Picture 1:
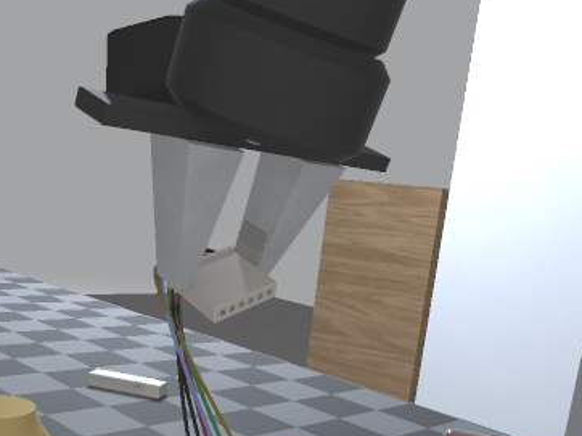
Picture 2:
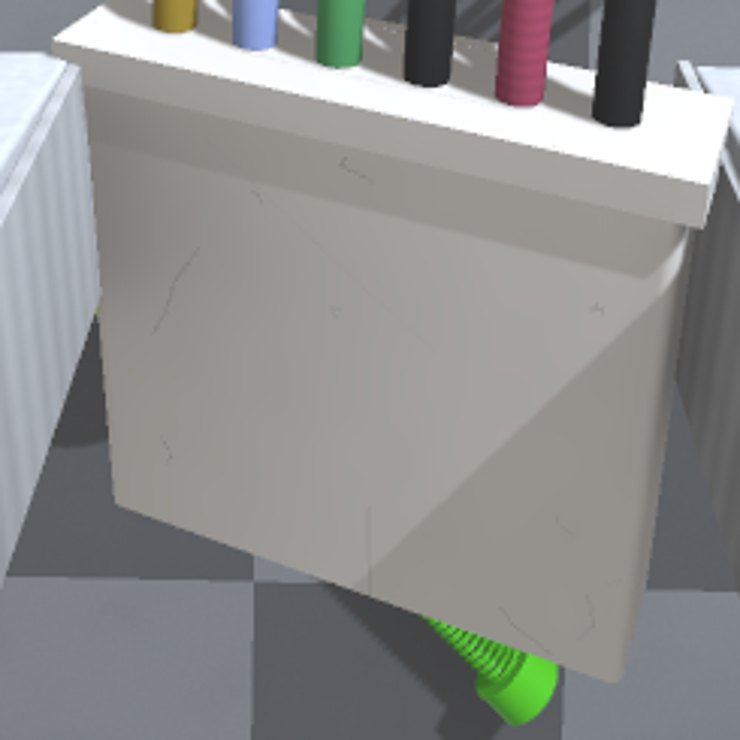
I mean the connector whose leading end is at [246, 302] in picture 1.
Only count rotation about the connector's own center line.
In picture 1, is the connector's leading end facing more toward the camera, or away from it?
toward

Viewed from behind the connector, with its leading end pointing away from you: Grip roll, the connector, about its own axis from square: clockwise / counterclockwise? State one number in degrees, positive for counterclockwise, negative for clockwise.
-22

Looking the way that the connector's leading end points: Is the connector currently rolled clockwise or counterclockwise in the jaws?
clockwise

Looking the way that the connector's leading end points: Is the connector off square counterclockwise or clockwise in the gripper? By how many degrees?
22° clockwise

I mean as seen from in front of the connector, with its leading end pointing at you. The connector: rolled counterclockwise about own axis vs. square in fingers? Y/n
yes
